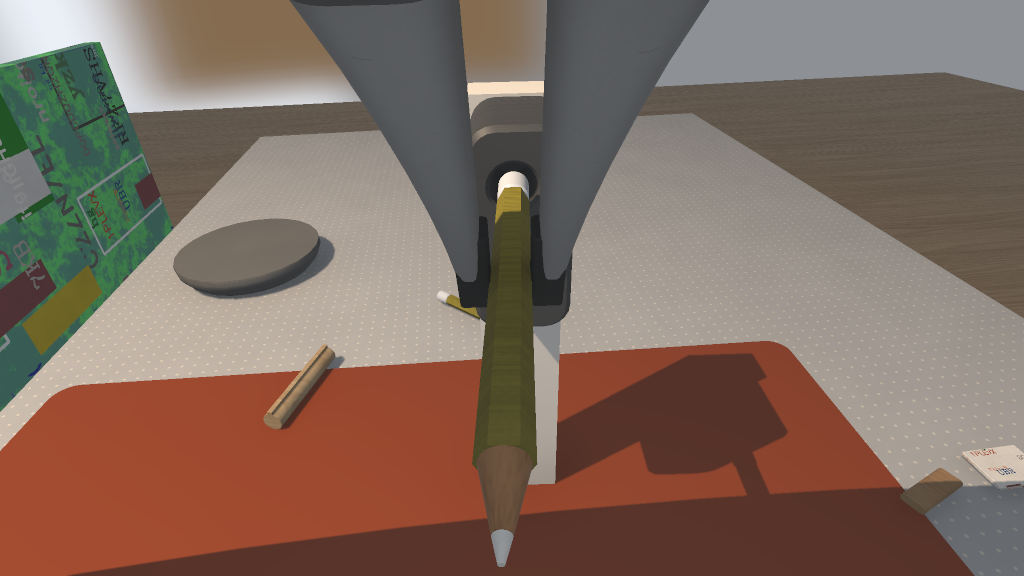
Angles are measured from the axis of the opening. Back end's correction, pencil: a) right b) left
a

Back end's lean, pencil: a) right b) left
b

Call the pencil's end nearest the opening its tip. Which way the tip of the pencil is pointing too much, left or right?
It points too much to the right.

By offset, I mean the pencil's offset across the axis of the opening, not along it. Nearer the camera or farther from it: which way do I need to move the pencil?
Farther from it.

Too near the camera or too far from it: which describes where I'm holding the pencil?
Too near the camera.

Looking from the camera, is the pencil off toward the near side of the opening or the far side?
Near side
